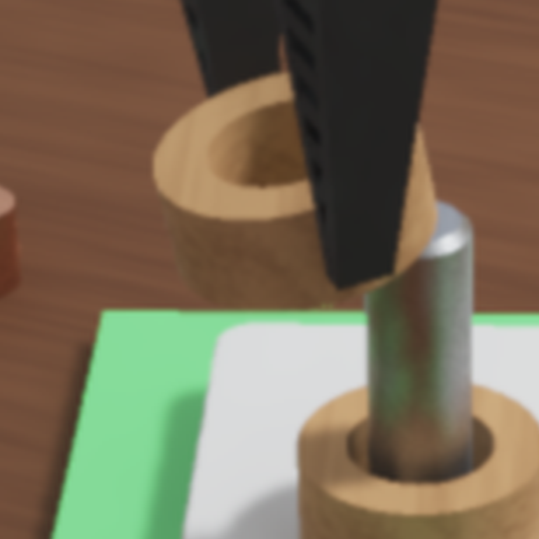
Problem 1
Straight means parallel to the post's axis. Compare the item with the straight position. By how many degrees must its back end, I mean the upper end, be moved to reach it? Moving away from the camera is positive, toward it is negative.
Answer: +3°
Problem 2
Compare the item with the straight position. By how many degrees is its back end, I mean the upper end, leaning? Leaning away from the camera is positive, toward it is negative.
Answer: -3°
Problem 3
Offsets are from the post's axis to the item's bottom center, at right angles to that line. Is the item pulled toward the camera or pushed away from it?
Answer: pulled
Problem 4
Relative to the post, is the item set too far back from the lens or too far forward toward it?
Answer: Too far forward toward the lens, 14.2 mm.
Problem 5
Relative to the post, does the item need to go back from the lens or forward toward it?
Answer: Back from the lens, 14.2 mm.
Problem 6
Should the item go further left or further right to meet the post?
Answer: right
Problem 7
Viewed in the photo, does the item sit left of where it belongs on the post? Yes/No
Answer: Yes
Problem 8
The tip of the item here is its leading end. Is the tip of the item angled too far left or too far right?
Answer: Too far right
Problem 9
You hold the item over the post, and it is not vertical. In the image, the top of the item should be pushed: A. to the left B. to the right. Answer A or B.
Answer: B
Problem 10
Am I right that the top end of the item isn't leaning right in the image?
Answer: Yes
